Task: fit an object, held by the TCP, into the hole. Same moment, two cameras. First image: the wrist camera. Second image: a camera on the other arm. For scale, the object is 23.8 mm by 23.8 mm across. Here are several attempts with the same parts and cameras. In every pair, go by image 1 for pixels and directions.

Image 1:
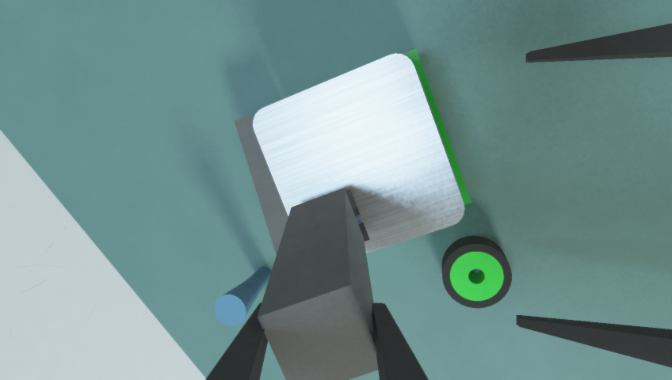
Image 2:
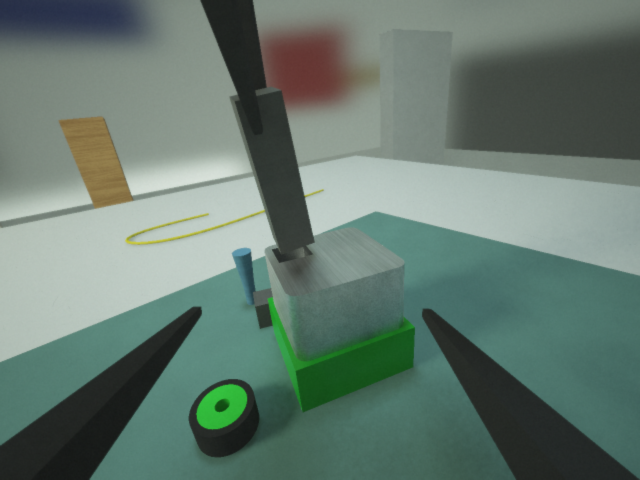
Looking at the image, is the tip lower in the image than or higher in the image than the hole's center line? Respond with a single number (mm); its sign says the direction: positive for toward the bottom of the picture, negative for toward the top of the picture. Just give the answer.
-2.0
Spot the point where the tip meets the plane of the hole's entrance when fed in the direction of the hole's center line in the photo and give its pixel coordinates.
(331, 218)

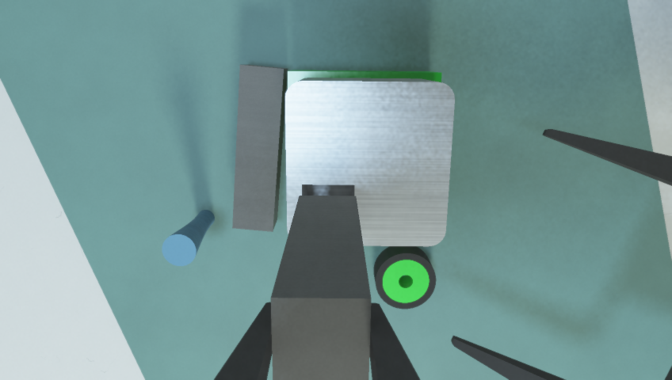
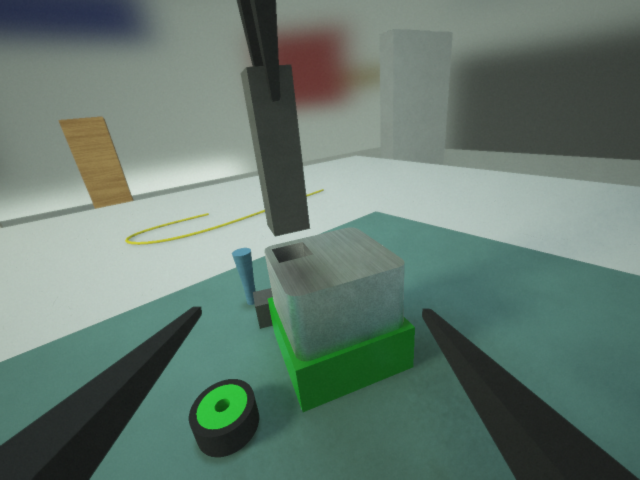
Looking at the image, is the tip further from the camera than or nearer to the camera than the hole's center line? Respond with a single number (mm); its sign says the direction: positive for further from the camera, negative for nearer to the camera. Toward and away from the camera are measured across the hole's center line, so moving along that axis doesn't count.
0.0
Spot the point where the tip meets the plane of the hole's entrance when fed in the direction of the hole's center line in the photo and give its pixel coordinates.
(328, 210)

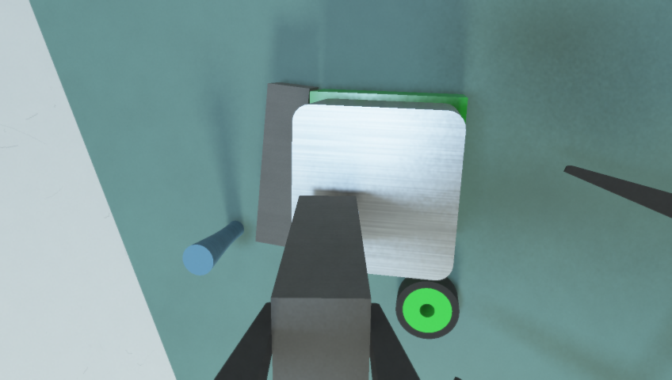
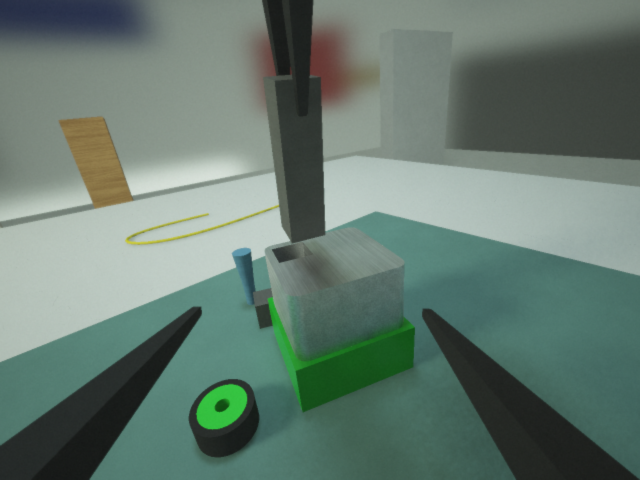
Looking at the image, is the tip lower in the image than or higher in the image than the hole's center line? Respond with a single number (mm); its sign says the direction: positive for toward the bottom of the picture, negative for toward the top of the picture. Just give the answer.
-9.9
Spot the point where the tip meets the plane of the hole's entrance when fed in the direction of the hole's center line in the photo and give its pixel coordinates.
(333, 213)
